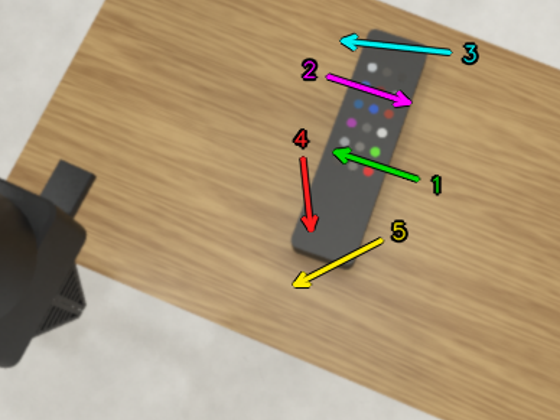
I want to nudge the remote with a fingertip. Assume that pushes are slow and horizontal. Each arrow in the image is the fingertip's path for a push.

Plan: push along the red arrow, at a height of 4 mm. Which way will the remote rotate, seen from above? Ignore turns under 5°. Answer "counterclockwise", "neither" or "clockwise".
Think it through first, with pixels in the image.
The push goes from (303, 158) to (310, 229).
In the image, it goes mostly down.
The center of mass is at (361, 147).
The push's line passes left of the center of mass.
Pushing down, left of the center of mass, turns it counterclockwise.
Answer: counterclockwise
